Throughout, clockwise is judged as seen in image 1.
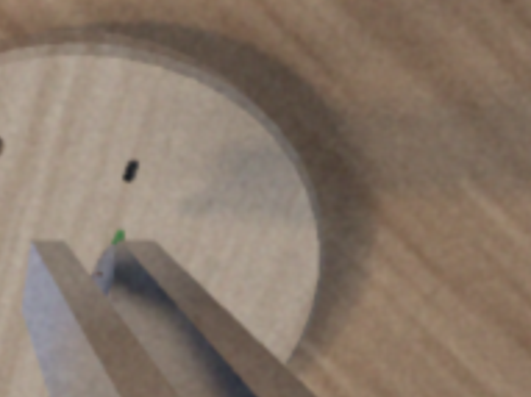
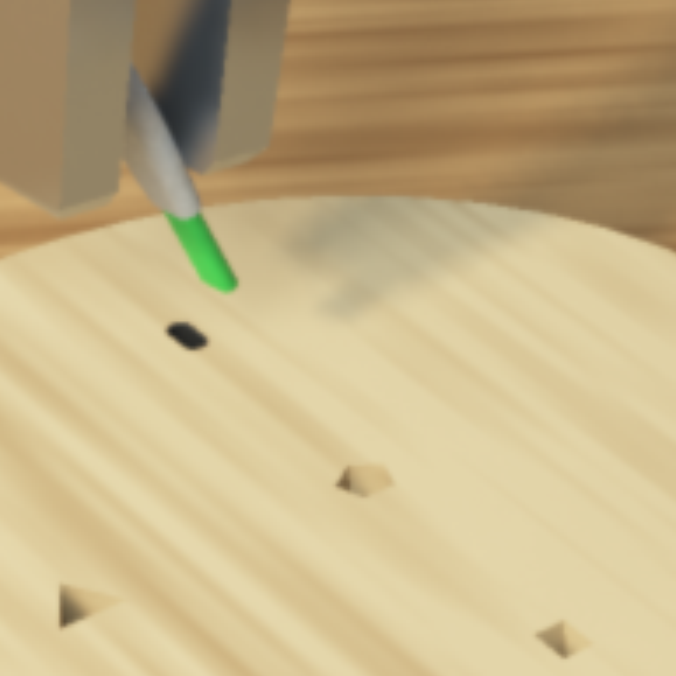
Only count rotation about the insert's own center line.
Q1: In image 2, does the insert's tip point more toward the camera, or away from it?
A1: away
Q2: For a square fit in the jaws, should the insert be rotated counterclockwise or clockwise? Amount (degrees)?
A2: counterclockwise, 1°
